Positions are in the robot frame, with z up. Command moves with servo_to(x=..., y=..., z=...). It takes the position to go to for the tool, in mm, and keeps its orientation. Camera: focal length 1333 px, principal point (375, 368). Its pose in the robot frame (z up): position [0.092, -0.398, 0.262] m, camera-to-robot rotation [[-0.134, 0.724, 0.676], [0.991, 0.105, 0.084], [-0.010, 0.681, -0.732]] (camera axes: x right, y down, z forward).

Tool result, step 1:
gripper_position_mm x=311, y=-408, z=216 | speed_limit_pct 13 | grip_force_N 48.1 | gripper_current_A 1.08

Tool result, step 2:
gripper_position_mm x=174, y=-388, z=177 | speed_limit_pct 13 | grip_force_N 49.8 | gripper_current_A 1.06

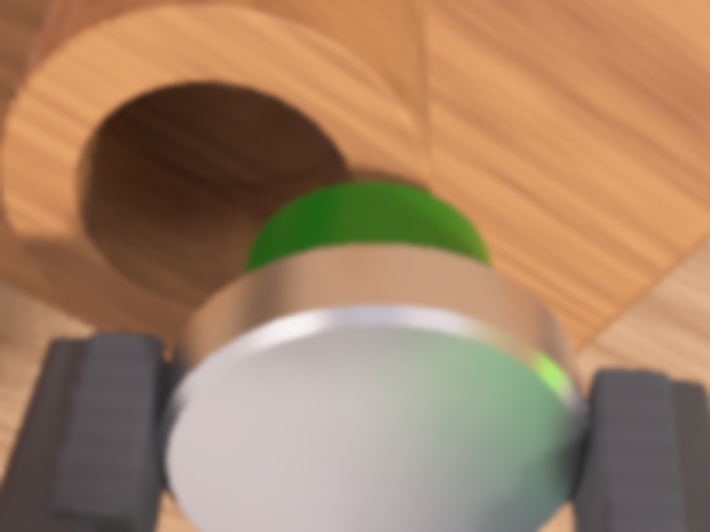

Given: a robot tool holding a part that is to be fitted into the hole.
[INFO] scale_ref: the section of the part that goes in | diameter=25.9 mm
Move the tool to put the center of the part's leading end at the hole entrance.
servo_to(x=169, y=-403, z=174)
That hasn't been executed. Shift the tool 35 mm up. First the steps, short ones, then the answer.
Now at x=174, y=-388, z=177
Move by x=0, y=0, z=35
x: 174 + 0 = 174
y: -388 + 0 = -388
z: 177 + 35 = 212
Answer: servo_to(x=174, y=-388, z=212)
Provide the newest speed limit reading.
13%
